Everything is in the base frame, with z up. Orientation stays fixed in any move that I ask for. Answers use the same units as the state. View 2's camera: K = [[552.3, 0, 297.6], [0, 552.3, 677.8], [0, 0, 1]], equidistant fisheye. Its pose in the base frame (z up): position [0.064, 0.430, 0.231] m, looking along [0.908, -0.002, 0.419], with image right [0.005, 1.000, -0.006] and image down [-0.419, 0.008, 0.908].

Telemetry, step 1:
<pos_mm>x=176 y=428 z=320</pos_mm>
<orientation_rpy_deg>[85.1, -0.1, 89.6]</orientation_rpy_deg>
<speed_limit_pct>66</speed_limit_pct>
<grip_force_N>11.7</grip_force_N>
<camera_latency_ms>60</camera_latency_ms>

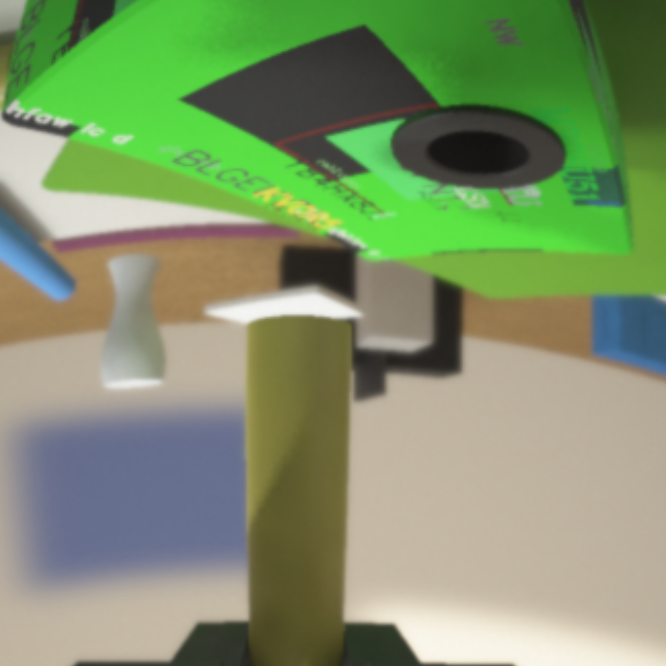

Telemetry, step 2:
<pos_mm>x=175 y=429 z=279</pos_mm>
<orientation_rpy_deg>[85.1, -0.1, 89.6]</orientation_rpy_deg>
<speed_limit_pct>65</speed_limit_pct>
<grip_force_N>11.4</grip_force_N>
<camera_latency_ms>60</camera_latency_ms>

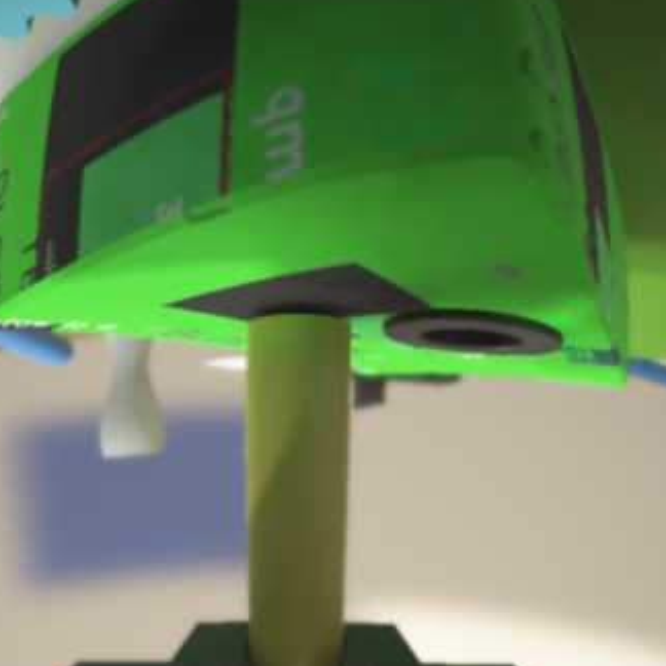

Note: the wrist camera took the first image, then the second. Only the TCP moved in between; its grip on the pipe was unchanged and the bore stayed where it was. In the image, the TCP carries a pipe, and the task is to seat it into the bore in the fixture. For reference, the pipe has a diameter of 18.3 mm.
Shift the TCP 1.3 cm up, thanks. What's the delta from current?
x=0 y=0 z=13
